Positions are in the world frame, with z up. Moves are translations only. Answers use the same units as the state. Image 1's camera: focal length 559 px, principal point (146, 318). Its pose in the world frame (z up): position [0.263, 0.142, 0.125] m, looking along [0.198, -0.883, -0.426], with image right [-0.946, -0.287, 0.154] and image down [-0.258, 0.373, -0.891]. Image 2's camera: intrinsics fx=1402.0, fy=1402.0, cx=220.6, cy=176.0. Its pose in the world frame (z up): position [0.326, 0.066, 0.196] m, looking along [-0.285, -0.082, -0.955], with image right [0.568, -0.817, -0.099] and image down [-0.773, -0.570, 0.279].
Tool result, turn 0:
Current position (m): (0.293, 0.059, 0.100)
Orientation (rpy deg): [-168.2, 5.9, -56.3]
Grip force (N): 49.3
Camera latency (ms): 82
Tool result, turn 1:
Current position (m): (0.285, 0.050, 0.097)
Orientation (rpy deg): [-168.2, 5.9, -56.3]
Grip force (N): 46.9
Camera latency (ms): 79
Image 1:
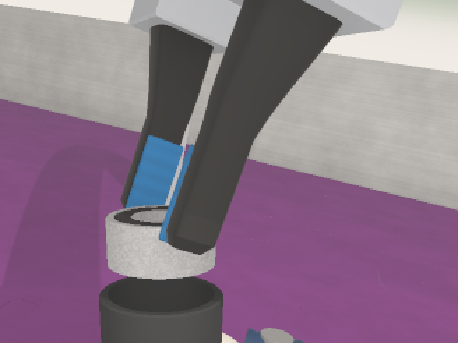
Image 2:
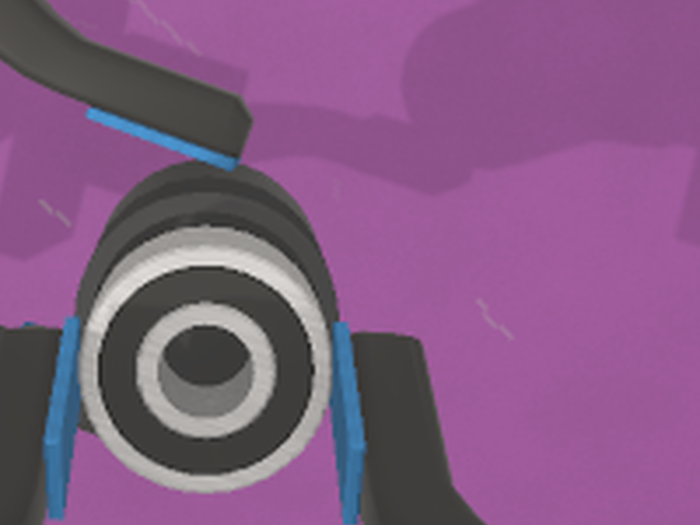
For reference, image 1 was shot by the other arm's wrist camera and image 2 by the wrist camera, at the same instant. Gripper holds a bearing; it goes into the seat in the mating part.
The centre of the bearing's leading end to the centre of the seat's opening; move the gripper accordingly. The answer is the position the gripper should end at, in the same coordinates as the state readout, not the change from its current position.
(0.284, 0.050, 0.091)
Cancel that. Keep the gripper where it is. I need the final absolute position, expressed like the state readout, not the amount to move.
(0.285, 0.050, 0.097)
